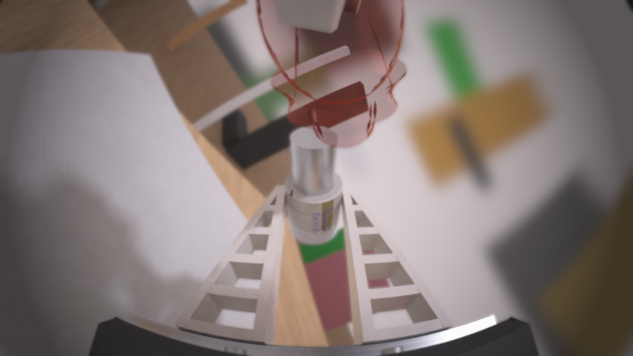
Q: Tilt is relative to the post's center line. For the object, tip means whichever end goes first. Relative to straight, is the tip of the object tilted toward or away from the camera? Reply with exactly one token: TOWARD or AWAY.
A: AWAY
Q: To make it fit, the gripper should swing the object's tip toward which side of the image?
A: Left
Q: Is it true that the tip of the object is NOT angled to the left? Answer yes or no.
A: yes
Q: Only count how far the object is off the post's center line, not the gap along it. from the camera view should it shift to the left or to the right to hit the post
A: to the left
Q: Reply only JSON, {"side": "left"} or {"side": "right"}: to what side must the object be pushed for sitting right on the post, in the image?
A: {"side": "left"}
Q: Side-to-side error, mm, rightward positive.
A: 10.9 mm
